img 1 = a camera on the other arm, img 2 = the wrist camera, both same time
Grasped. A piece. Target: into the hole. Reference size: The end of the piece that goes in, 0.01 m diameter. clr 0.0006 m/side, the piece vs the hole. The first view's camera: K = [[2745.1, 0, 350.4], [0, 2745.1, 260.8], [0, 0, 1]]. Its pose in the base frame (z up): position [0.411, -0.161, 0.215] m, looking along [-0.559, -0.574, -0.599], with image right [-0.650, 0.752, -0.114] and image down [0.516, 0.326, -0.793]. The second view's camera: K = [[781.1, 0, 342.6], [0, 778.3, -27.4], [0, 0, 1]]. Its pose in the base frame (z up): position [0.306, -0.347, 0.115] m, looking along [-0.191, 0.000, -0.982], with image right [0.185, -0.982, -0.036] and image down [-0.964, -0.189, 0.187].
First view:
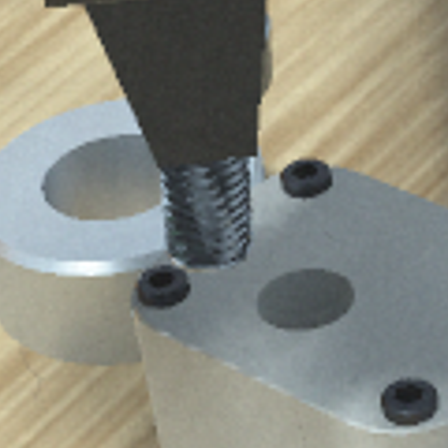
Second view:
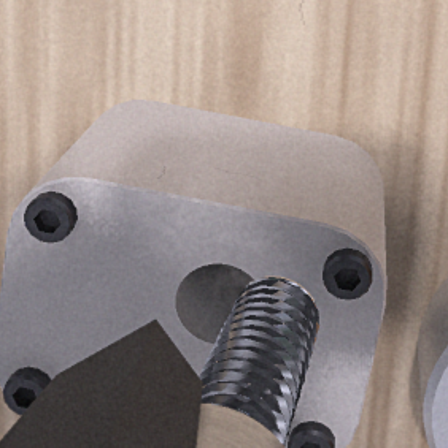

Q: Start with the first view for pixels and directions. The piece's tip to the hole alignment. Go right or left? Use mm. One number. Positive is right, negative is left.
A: 9.6

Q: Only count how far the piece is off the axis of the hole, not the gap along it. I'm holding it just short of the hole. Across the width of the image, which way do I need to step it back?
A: To the right.

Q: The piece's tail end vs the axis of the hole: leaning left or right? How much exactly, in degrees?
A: right, 5.3°

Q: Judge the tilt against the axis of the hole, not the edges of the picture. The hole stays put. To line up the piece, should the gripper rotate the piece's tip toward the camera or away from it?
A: Rotate the tip 4.0° toward the camera.

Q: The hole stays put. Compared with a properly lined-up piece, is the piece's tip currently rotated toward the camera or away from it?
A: The tip is rotated 4.0° away from the camera.
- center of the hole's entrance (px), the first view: (305, 299)
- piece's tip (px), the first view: (209, 246)
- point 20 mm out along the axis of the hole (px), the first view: (282, 154)
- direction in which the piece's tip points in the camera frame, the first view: [0.01, 0.76, 0.65]
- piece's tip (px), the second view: (277, 313)
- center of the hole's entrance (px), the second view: (220, 304)
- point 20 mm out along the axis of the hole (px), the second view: (181, 425)
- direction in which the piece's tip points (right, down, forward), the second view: [0.15, -0.19, 0.97]
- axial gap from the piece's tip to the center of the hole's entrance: 8.6 mm
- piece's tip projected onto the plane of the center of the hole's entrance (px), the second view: (286, 270)
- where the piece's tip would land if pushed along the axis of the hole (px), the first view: (220, 307)

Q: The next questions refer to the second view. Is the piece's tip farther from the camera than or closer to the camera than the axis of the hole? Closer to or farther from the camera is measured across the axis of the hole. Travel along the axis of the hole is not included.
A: closer

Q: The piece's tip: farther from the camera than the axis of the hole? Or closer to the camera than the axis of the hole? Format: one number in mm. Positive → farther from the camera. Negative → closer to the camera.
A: -6.8

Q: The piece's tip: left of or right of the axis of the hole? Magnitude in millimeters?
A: right, 6.9 mm
